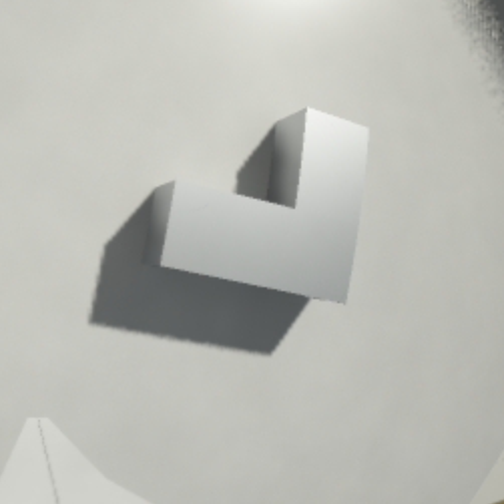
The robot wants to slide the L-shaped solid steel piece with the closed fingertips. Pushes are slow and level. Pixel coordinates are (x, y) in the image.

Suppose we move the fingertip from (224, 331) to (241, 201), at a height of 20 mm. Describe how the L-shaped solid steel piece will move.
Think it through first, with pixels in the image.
In the image, it goes mostly up.
The center of mass is at (275, 219). Projected to the push's height, it's at (283, 218).
The push's line passes left of the center of mass.
Pushing up, left of the center of mass, turns it clockwise.
Answer: It slides, and turns clockwise by about 30° (seen from above).
